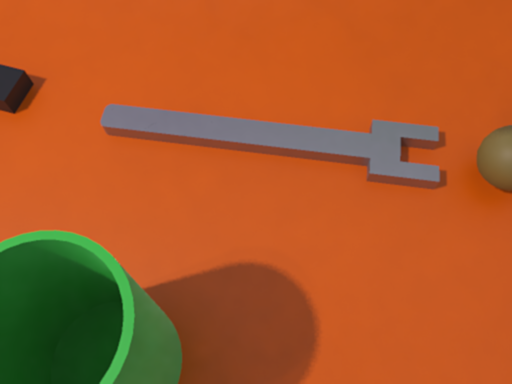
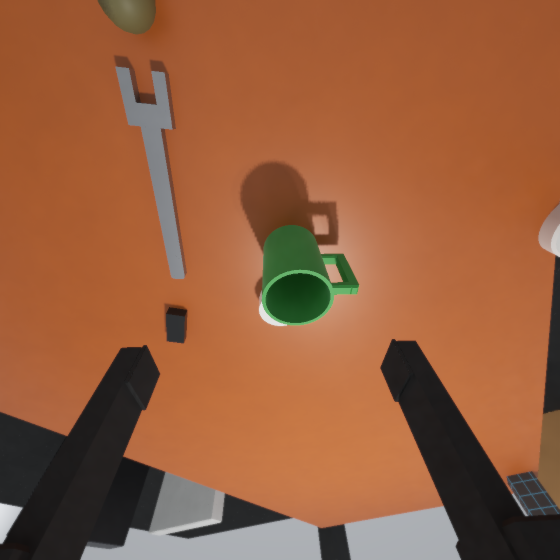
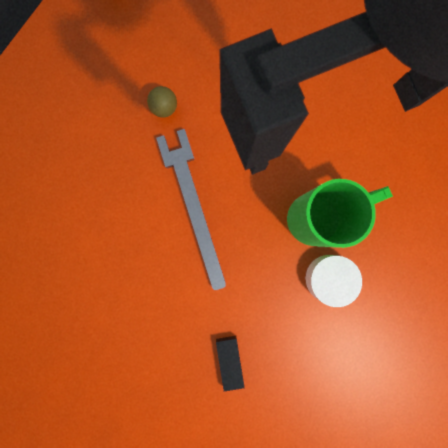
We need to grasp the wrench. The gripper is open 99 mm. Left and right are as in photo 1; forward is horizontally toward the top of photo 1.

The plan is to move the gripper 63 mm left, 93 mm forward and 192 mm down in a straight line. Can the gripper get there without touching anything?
No.
